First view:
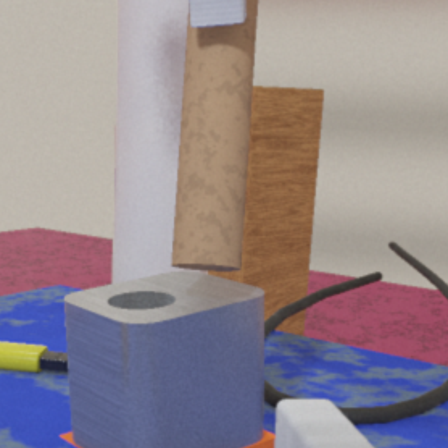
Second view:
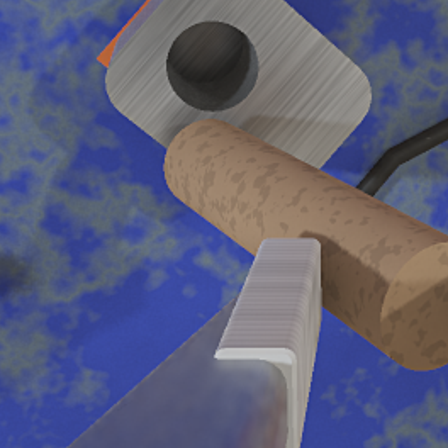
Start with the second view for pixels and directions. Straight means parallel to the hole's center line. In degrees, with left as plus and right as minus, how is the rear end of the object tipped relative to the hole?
-19°
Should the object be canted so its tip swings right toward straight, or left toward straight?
Right
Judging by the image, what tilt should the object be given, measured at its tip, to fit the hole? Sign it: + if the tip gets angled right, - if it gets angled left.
19°
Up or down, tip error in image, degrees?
Up 2°
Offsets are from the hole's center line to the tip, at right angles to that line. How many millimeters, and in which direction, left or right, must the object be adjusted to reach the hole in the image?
2.6 mm, right
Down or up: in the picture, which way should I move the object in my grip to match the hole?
up
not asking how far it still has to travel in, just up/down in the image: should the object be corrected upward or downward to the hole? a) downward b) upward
b
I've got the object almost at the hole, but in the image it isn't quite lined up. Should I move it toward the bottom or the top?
top
